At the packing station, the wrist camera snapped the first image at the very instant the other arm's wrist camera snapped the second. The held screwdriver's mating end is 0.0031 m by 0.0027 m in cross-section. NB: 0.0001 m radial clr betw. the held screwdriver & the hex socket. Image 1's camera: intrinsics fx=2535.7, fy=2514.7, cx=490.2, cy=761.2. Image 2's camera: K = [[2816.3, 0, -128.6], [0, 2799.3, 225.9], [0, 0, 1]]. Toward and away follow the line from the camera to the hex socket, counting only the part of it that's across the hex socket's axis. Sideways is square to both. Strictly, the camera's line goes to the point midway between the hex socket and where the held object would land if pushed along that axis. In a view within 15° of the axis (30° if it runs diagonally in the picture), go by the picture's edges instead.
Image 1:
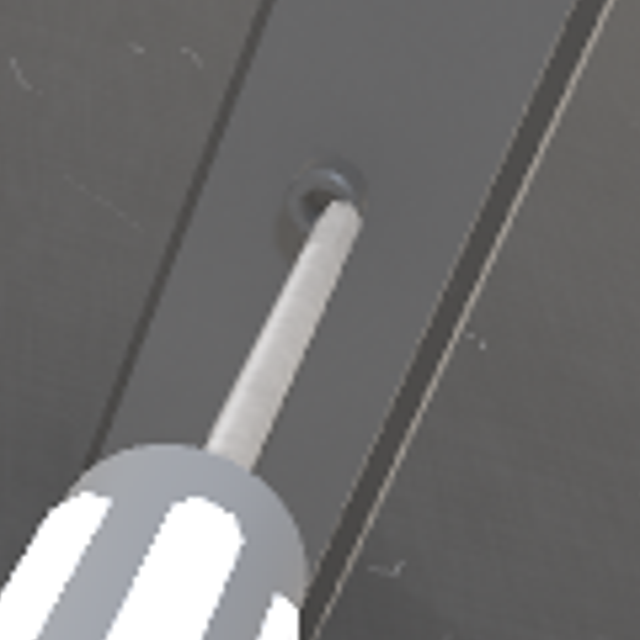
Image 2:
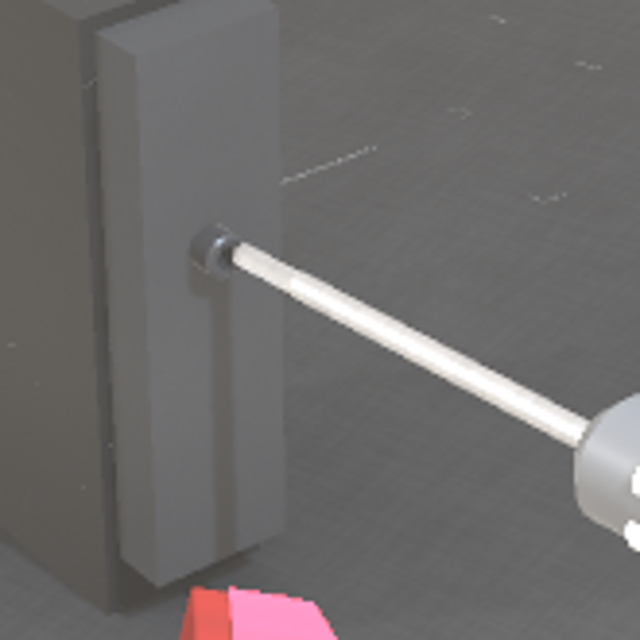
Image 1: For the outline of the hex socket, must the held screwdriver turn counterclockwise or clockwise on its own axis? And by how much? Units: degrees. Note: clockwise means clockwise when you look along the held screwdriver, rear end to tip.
Can't tell exactly from this view: probably between 43° clockwise and 11° clockwise. I'd look again from closer, or from another side.
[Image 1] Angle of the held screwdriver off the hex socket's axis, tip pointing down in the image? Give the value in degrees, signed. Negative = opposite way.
0
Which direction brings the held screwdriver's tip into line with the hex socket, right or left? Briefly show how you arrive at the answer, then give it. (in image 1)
Tip at (341, 219), hex socket at (320, 207)
Gap along the axis ≈ 0.2 mm
Pushed straight in, it lands at (341, 218)
Its miss has a component of 21.0 px right
Scale that way ≈ 13.19 px/mm
Offset = 21.0 / 13.19 = 1.6 mm
Final answer: Left
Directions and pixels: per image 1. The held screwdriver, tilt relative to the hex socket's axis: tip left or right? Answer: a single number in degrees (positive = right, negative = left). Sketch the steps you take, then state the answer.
Tip at (341, 219)
50 mm back along its center line: (208, 499)
If it were straight, that would be at (152, 495)
The difference has a component of 55.6 px right
At about 16.93 px/mm, that's 55.6 / 16.93 = 3.3 mm
Its rear end leans asin(3.3 / 50) = 4° that way, so its tip points left
Final answer: -4
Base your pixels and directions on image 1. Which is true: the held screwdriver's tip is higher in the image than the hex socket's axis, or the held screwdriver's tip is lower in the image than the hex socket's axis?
Lower
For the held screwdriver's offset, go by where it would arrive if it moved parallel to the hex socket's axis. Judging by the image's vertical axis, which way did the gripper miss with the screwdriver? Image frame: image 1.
Down
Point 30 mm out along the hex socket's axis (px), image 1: (216, 354)
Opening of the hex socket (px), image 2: (227, 258)
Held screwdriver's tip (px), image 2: (241, 254)
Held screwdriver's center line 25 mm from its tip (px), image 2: (392, 334)
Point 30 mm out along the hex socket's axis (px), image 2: (398, 367)
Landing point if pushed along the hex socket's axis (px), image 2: (240, 253)
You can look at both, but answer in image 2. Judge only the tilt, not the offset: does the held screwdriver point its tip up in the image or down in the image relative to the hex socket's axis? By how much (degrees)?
3° down
